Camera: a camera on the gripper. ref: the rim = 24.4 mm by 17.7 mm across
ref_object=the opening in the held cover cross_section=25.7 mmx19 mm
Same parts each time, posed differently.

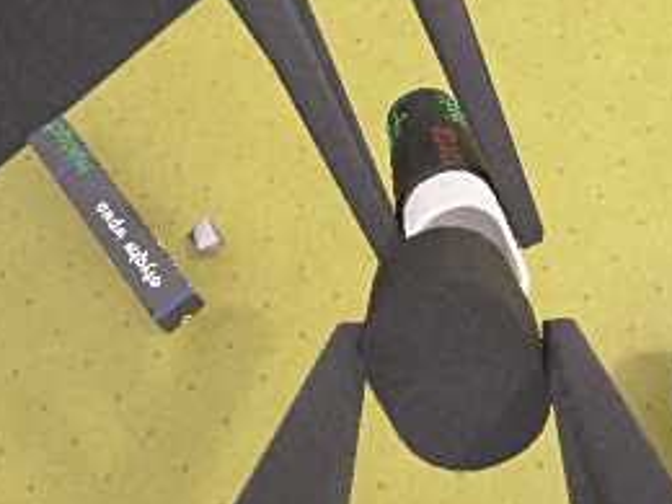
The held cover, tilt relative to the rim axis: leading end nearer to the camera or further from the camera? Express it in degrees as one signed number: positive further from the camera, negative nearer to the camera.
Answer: -1.0
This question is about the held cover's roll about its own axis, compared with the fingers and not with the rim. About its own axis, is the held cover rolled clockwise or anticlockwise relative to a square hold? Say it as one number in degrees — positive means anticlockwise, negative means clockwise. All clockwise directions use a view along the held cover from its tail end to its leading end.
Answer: 25.7
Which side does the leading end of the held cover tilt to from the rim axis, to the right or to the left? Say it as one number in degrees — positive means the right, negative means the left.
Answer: 5.9
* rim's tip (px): (468, 265)
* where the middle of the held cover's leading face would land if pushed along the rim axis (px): (446, 271)
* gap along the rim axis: 15.2 mm

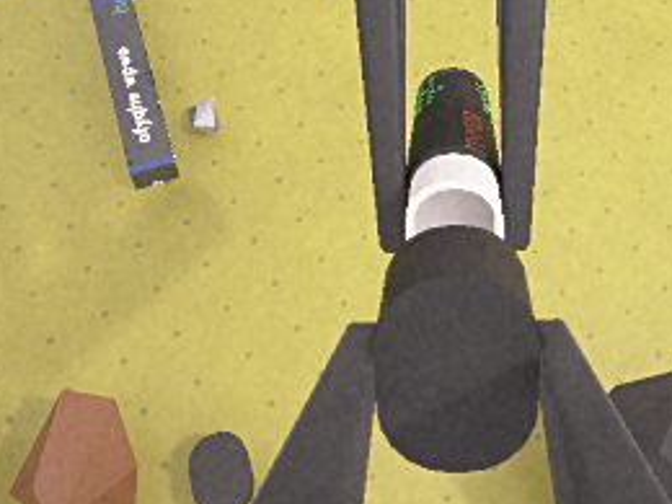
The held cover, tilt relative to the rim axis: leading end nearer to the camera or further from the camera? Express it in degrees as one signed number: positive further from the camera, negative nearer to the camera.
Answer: 0.0
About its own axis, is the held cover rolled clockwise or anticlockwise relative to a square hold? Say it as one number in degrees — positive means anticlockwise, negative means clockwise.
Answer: 0.0
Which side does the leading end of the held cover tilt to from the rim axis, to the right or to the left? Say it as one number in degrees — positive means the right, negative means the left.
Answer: 0.0
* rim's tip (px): (454, 244)
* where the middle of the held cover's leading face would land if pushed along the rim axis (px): (454, 244)
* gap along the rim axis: 24.7 mm

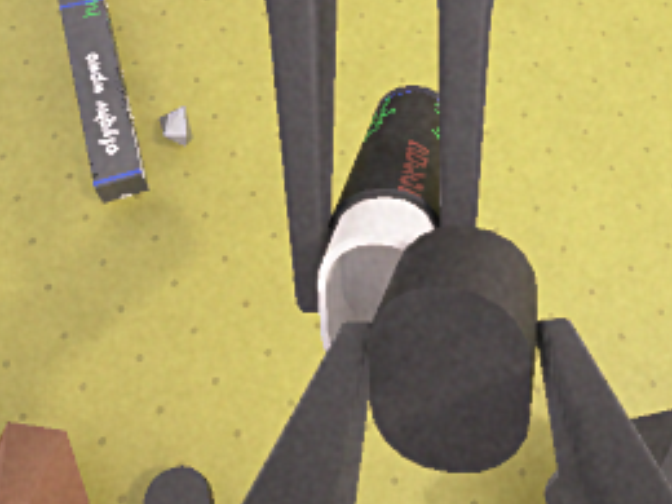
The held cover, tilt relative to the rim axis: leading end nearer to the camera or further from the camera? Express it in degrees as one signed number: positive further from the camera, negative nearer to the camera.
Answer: -5.1
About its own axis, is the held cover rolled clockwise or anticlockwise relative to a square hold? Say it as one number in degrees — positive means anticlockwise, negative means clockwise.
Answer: 0.4
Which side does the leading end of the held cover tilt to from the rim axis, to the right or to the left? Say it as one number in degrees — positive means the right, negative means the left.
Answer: 7.4
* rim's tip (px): (376, 309)
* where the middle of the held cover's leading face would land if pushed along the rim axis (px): (466, 303)
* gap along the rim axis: 2.1 mm

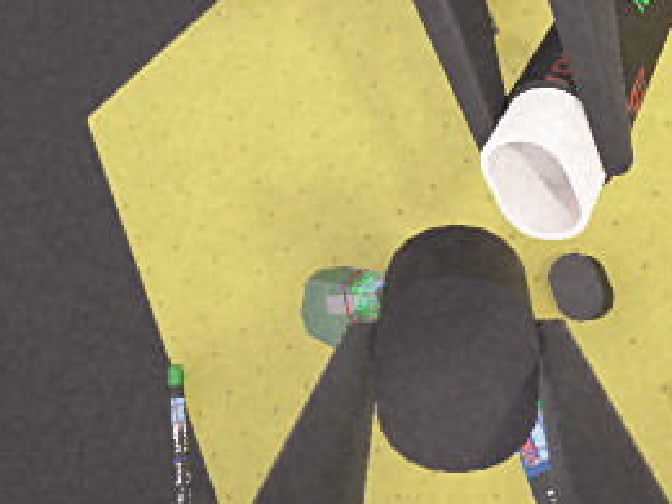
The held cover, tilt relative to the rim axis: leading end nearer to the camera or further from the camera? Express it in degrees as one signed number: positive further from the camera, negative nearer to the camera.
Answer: 28.8
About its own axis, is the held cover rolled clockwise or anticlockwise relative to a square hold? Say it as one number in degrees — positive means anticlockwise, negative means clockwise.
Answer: 0.0
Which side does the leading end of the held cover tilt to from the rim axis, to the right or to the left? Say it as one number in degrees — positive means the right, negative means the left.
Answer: -13.8
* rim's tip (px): (533, 188)
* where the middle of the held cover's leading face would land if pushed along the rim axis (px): (526, 176)
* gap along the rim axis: 33.6 mm
